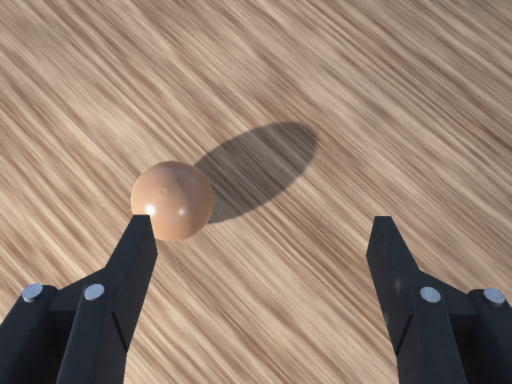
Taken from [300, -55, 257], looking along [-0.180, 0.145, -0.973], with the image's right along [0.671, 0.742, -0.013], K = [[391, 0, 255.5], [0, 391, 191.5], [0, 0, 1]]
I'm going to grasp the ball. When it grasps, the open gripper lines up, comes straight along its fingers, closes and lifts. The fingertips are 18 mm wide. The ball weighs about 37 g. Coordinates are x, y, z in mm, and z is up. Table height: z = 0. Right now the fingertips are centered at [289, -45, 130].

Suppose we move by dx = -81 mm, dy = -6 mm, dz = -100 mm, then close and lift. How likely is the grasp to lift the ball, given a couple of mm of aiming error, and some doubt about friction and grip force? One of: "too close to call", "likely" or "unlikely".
too close to call

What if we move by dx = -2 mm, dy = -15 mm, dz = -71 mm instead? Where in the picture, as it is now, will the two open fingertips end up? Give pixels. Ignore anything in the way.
[167, 270] and [307, 271]

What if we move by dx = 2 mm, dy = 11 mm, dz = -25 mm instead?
[196, 229] and [375, 231]
